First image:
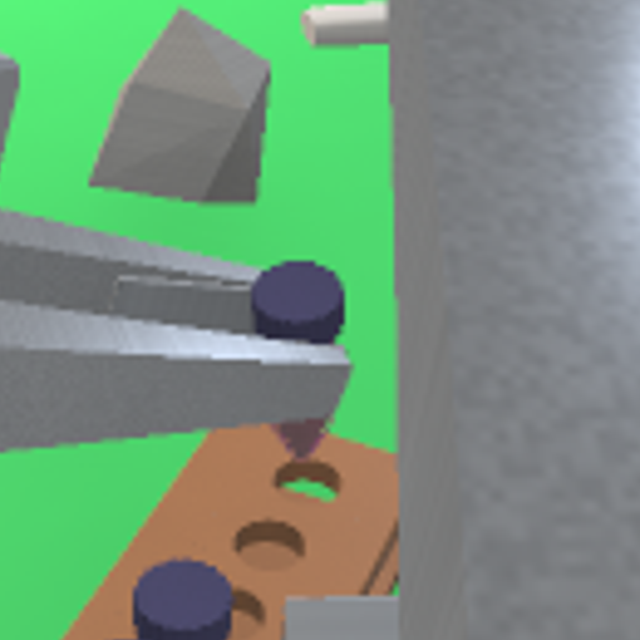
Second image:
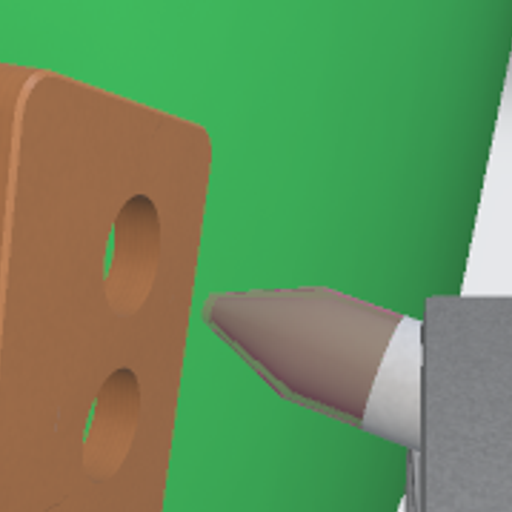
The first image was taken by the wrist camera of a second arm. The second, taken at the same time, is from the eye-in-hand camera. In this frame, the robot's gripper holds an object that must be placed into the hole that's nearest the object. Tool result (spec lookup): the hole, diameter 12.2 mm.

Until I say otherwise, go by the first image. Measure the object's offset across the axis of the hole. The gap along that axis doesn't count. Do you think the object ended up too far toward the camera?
Yes
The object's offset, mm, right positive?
-1.5 mm
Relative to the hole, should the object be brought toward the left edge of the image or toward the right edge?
It should be brought toward the right edge.
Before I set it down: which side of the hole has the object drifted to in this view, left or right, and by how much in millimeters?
Left, 1.5 millimeters
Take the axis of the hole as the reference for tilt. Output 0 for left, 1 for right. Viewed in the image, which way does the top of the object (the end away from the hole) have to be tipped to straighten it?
1
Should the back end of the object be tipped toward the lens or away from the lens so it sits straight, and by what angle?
Away from the lens, 8°
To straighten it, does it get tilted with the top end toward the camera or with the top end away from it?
Top away
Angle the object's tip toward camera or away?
toward
